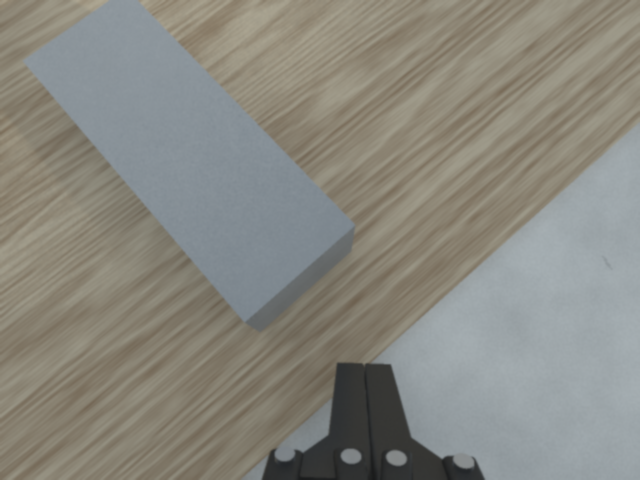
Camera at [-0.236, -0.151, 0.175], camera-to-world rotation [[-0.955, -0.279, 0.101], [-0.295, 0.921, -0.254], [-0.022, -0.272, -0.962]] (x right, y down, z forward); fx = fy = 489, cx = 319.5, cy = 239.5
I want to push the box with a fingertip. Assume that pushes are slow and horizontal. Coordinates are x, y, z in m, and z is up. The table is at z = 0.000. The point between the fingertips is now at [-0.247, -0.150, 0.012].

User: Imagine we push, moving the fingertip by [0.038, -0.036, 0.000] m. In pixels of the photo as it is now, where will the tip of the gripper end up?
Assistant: [285, 253]

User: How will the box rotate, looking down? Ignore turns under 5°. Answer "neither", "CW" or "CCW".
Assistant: neither

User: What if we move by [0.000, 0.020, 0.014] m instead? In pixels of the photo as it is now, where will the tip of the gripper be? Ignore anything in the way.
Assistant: [346, 466]
